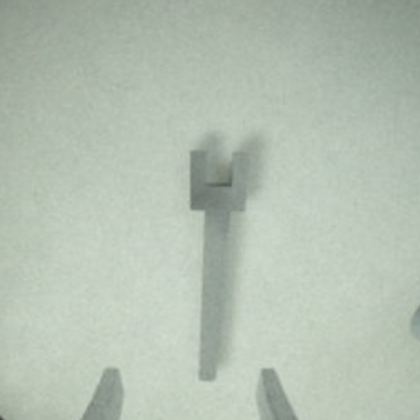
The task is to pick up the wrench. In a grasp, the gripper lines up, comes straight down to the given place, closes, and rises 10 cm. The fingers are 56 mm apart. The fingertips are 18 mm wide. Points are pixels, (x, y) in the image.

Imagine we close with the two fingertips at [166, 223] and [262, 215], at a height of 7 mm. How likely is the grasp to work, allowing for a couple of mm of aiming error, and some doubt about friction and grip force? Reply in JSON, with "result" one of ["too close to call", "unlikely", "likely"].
{"result": "too close to call"}
